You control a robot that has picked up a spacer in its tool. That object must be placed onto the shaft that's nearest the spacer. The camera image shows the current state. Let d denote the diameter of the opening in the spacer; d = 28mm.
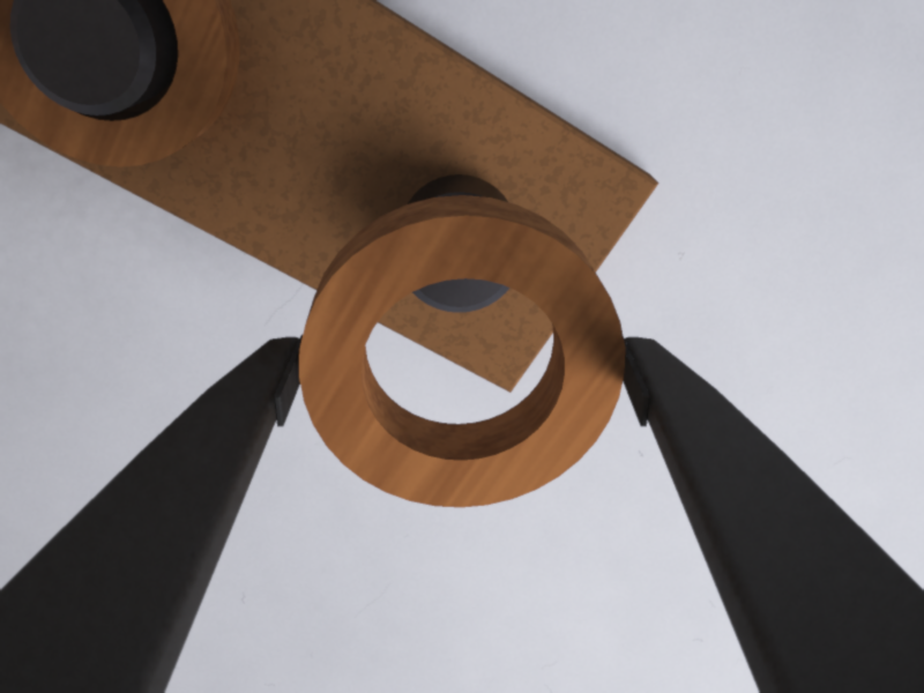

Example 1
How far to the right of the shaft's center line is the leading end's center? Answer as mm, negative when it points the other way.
-0.3
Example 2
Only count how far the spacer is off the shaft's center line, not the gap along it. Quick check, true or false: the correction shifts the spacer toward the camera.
True
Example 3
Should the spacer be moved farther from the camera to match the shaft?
No
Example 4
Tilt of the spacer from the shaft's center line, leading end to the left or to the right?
Left
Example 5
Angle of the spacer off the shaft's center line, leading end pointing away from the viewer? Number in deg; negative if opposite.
0
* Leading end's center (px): [459, 342]
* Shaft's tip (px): [459, 257]
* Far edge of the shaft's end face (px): [460, 307]
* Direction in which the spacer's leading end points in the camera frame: [-0.05, -0.43, 0.90]
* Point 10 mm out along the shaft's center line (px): [459, 276]
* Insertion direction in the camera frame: [-0.01, -0.43, 0.90]
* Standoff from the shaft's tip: 34.9 mm
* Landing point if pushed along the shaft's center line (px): [457, 264]
